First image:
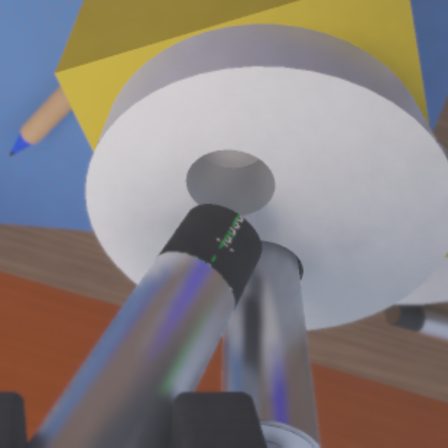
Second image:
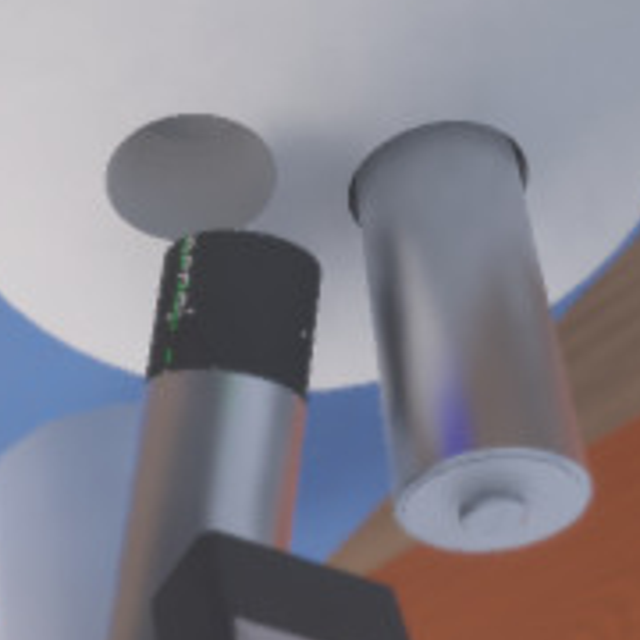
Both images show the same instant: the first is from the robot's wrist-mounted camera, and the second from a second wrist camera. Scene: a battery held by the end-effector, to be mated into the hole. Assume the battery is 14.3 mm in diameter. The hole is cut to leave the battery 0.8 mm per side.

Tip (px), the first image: (222, 235)
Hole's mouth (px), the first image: (229, 184)
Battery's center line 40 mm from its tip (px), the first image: (105, 433)
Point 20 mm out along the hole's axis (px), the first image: (227, 267)
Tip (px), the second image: (242, 263)
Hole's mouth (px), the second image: (190, 181)
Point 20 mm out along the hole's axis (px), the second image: (192, 346)
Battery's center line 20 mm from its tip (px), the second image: (213, 472)
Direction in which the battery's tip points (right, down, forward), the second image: [0.17, -0.95, 0.27]
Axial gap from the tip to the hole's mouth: 7.9 mm
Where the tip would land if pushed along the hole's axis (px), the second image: (239, 202)
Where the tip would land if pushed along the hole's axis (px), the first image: (223, 205)

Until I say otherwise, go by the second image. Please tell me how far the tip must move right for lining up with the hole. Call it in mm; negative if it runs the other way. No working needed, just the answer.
-4.5

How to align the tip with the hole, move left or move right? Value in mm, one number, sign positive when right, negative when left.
-4.5

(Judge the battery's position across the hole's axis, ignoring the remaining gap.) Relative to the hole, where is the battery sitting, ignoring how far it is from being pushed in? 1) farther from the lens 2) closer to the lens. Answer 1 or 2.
1

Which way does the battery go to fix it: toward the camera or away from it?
Toward the camera, 3.1 mm.

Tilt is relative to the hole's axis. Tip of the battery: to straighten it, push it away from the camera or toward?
Away

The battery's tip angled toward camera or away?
toward

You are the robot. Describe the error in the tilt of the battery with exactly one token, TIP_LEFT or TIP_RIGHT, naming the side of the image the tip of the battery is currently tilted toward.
TIP_RIGHT

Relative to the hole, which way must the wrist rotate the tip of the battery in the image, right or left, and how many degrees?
Left, 8.8 degrees
